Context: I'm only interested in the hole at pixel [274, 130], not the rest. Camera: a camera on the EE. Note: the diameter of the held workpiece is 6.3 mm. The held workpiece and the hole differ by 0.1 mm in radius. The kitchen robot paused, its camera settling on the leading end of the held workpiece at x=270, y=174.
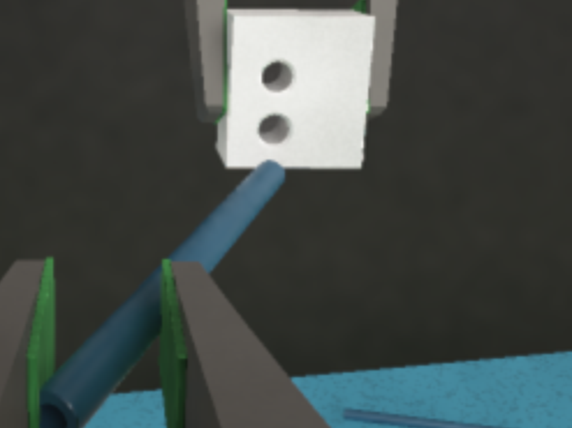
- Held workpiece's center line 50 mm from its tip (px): x=195, y=258
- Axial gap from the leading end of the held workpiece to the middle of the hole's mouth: 1.5 mm
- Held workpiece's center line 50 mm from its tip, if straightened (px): x=333, y=268
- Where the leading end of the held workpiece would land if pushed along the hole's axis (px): x=269, y=172
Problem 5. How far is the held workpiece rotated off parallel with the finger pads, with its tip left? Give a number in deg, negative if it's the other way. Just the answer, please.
-24
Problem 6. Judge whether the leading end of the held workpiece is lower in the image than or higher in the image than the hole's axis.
Lower
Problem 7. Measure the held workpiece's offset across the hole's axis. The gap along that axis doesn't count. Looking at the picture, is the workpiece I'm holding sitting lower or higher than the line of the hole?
lower
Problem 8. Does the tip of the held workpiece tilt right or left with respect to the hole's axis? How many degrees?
Right, 24 deg
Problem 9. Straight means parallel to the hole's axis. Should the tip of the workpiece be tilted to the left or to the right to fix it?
The tip should be tilted to the left.
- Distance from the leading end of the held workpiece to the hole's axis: 9.2 mm
